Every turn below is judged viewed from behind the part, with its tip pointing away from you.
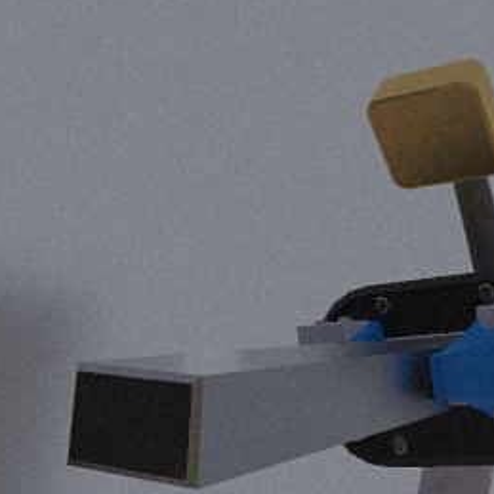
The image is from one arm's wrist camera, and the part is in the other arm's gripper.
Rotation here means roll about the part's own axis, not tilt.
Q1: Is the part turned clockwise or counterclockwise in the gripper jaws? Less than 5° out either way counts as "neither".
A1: counterclockwise
